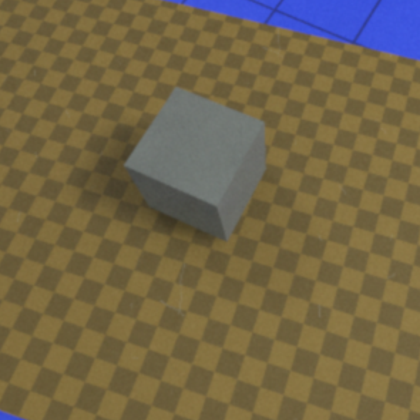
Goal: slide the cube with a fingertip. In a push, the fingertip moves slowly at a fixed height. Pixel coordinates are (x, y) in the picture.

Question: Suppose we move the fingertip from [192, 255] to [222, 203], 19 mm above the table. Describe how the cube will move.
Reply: It slides, and turns counterclockwise by about 20° (seen from above).
